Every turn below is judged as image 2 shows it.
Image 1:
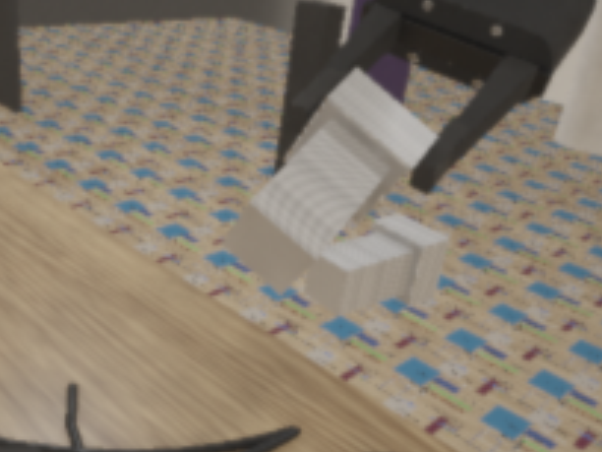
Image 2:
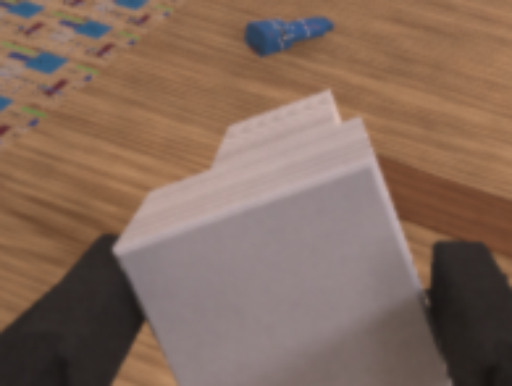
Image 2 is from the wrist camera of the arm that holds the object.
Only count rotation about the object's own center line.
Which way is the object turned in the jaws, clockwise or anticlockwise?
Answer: Anticlockwise

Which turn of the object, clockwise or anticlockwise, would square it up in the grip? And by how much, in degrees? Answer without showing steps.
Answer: Clockwise, 21°
